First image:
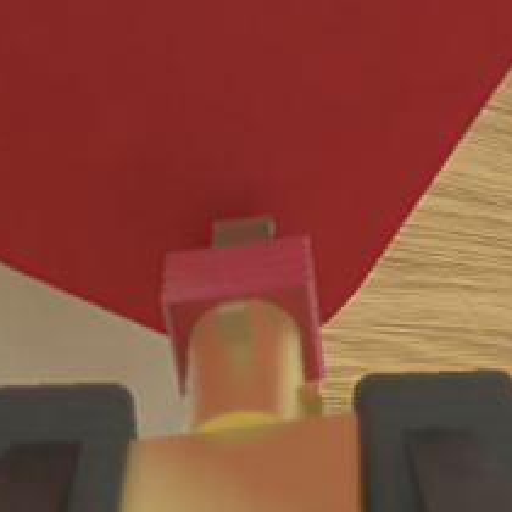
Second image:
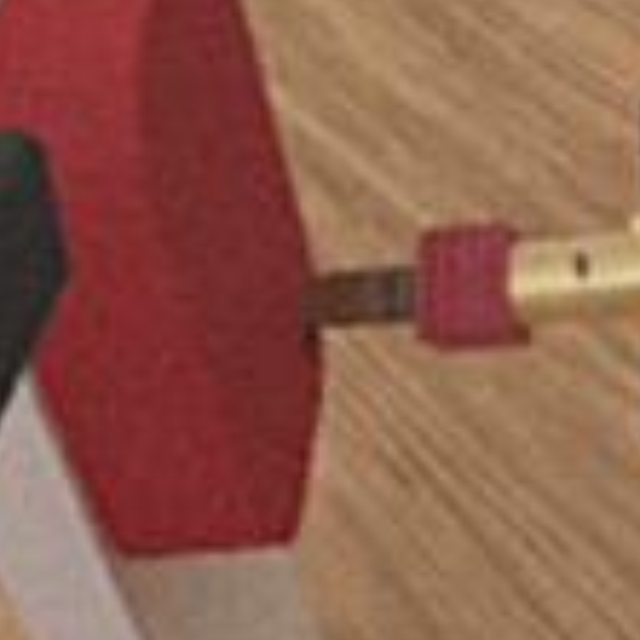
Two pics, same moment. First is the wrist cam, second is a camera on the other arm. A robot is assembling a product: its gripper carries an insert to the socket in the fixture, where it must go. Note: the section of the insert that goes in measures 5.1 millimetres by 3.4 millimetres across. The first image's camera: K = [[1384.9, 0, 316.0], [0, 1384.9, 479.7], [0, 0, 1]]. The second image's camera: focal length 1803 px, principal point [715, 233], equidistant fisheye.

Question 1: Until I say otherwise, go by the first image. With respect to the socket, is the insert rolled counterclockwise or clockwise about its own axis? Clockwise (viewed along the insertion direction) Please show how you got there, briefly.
Across its tip, its midline runs from [216, 239] to [272, 231]
Matched to the socket, that would run from [220, 222] to [269, 249]
So it's rolled about 38° counterclockwise
=> Counterclockwise

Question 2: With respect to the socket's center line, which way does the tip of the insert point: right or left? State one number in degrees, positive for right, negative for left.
+4

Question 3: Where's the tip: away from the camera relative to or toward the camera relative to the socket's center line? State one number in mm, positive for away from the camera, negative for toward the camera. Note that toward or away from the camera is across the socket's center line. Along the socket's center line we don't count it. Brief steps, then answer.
The first image: tip at [244, 235], socket at [235, 293]
The second image: tip at [304, 303], socket at [308, 335]
Let g be the gap along the axis, d the offset away from the first image's camera, and s the offset to the right in the first image
s ≈ 1.9 mm
In the first image it looks -4.9 mm out along the axis: 0.51 g + 0.86 d - 0.01 s = -4.9
In the second image it looks 0.0 mm out along the axis: 0.97 g + 0.23 d + 0.05 s = 0.0
Solving: g = 1.5 mm, d = -6.5 mm
=> -6.5

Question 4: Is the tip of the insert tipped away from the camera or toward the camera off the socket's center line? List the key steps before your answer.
If it were straight, the insert would be seen about 29° from end-on
It's seen about 20° from end-on
Its rear end leans 29 - 20 = 9° toward the camera, so its tip points away from the camera
=> Away
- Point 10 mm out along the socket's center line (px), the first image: [245, 350]
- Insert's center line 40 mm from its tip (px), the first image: [245, 451]
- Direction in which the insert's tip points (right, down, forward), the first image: [-0.05, -0.50, 0.86]
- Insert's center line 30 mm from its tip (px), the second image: [588, 278]
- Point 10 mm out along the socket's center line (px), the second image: [400, 324]
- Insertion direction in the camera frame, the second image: [-0.99, 0.12, 0.01]
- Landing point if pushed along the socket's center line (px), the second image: [291, 304]
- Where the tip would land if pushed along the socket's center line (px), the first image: [243, 228]
